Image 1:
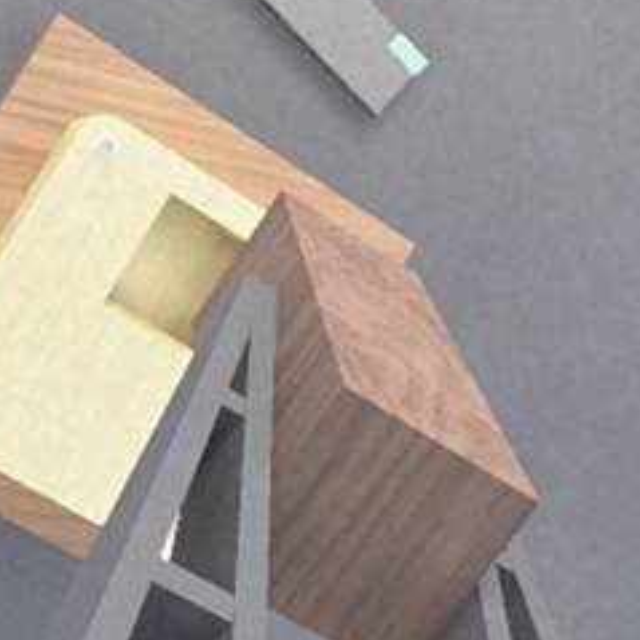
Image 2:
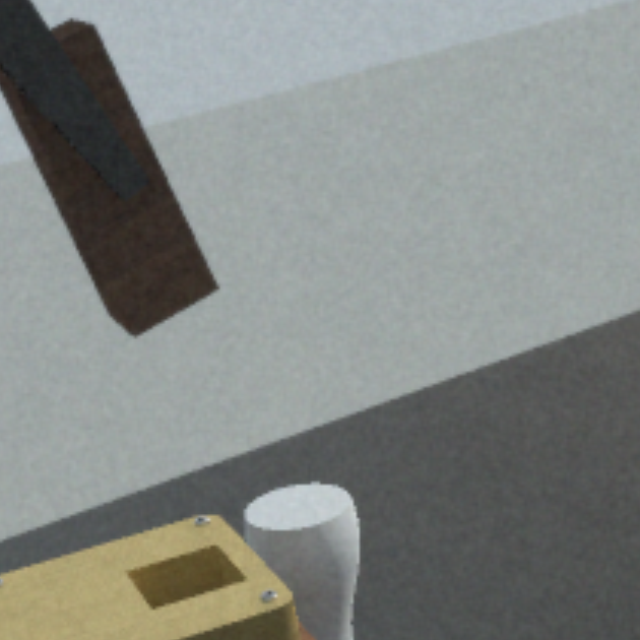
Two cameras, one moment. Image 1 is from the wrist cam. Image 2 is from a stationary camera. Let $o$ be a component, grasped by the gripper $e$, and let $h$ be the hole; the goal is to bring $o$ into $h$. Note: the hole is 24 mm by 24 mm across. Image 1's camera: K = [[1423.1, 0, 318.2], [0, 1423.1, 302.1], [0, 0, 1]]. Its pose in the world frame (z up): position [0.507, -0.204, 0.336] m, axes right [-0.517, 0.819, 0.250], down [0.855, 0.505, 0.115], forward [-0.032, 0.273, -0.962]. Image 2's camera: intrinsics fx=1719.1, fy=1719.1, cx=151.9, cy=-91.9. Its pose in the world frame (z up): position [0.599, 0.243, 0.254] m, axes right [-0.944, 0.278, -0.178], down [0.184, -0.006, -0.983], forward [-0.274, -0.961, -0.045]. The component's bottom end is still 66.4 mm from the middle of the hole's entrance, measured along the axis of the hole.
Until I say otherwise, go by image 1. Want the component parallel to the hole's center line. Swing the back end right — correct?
Yes
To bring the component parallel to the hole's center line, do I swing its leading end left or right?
Left
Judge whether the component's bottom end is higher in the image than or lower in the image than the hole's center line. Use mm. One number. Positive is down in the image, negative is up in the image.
-4.2
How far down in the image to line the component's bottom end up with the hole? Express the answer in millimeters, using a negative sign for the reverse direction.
4.2
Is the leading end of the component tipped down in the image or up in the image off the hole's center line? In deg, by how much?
Up, 13°
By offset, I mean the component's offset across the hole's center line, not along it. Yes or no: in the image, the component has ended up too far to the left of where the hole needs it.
No
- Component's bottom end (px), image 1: [303, 297]
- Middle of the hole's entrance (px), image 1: [191, 280]
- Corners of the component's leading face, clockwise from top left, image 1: [281, 188], [416, 273], [324, 400], [190, 321]
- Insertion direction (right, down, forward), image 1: [-0.25, -0.11, 0.96]
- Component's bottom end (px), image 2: [163, 302]
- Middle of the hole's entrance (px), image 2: [185, 575]
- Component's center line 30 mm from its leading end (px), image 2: [110, 192]
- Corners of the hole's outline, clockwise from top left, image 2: [125, 571], [216, 544], [248, 579], [152, 609]
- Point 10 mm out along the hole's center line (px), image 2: [178, 535]
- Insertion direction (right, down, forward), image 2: [0.18, 0.98, 0.05]
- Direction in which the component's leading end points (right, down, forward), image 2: [0.42, 0.90, 0.12]
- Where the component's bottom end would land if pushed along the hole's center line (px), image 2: [212, 571]
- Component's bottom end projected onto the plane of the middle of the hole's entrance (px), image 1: [218, 257]
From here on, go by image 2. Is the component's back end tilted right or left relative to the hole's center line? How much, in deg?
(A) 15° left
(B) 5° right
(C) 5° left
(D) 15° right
A
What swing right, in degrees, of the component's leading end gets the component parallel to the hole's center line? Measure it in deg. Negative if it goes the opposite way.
-15
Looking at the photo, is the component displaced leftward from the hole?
No
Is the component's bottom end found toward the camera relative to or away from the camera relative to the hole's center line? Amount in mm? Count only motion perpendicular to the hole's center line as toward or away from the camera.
Toward, 0.5 mm
